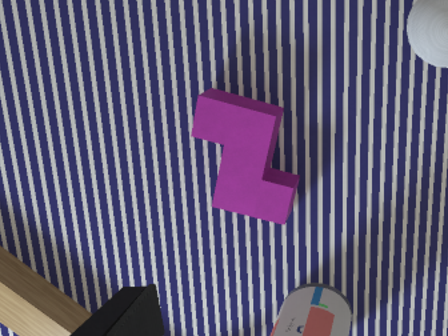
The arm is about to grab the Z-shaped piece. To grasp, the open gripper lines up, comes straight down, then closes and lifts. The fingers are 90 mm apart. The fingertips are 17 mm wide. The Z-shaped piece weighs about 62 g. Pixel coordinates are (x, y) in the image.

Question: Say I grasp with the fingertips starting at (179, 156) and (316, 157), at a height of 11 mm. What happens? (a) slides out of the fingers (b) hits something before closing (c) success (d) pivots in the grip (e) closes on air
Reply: c
